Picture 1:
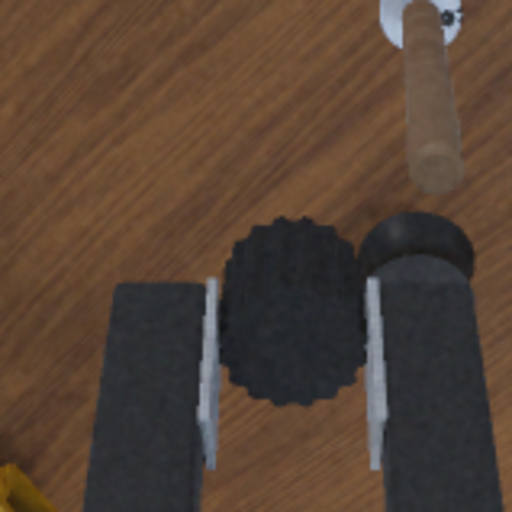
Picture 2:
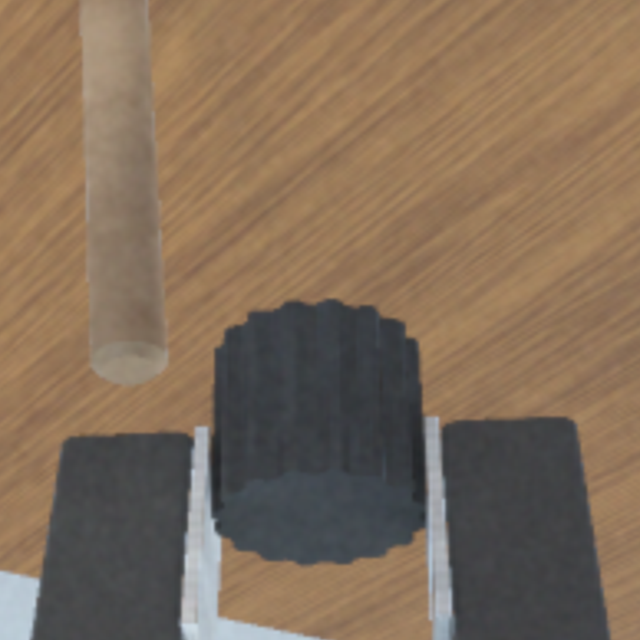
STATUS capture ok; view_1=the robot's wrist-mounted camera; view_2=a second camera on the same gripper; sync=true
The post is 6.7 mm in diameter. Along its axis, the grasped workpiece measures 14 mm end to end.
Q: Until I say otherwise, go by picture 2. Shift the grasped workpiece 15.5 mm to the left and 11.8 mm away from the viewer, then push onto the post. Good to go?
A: Not yet. Tilt the grasped workpiece's back end 5 deg to the right, pivoting on its leading end. Then make that move, and slide it straight on.
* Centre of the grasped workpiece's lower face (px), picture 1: [293, 275]
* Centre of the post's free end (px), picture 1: [437, 172]
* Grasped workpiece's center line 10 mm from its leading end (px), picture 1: [293, 325]
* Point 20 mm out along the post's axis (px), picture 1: [445, 261]
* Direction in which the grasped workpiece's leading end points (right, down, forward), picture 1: [0.00, -0.58, 0.81]
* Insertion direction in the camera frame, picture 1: [0.08, -0.56, 0.82]
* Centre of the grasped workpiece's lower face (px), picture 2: [317, 357]
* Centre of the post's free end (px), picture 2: [129, 371]
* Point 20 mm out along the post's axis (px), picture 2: [138, 580]
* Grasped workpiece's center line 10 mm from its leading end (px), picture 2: [319, 468]
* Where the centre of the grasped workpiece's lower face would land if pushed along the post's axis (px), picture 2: [309, 281]
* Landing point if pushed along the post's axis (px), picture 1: [297, 243]
